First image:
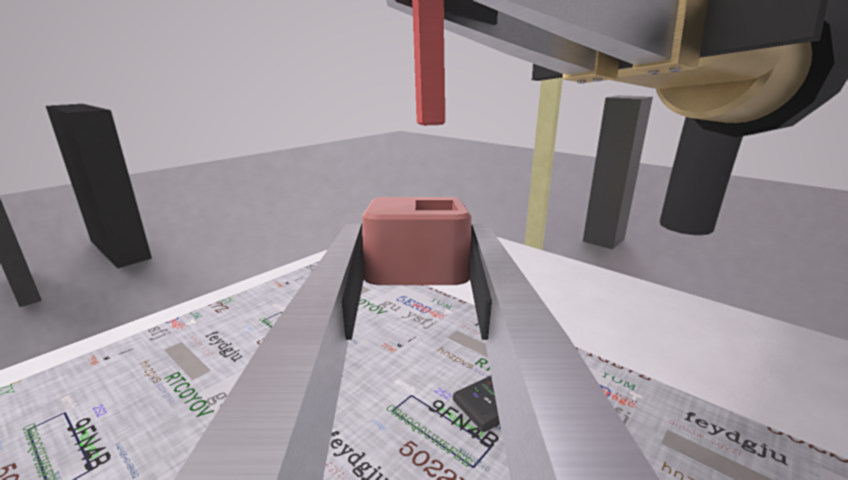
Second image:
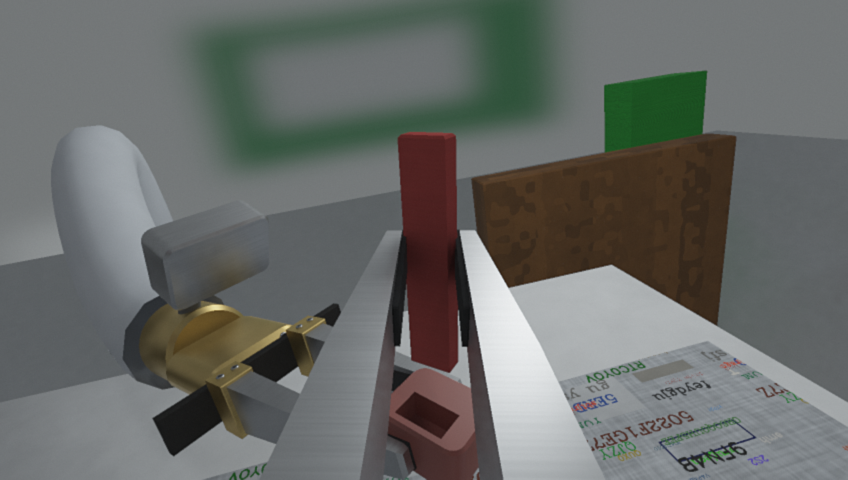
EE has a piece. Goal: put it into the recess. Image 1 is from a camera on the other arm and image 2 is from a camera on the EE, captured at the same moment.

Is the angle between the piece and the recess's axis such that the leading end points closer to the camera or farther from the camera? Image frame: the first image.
farther

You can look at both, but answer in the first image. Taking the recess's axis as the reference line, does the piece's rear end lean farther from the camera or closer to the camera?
closer

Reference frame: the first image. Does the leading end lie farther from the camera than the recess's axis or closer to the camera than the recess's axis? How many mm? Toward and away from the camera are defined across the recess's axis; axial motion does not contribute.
3 mm farther

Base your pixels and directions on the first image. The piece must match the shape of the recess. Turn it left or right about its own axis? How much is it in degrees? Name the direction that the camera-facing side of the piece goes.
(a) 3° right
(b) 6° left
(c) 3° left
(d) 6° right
b

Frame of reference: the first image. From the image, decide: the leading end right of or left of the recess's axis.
left

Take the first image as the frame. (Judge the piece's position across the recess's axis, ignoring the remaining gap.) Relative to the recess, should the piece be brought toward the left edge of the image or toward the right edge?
It should be brought toward the right edge.

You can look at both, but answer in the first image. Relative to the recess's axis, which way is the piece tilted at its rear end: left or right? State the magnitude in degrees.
2° left

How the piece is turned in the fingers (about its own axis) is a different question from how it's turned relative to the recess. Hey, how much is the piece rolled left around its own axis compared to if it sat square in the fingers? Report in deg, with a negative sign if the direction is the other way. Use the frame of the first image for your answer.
+28
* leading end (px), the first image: (430, 124)
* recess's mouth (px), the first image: (435, 204)
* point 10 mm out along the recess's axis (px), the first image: (435, 172)
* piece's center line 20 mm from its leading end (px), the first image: (428, 53)
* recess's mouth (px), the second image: (427, 413)
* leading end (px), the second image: (434, 362)
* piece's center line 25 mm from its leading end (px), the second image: (432, 299)
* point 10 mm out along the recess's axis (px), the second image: (426, 393)
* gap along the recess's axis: 24 mm
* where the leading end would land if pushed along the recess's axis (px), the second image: (435, 414)
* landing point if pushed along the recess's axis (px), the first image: (429, 203)

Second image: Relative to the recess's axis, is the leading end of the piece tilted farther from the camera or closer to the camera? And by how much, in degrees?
3° closer

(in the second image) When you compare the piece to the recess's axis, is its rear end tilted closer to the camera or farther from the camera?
farther
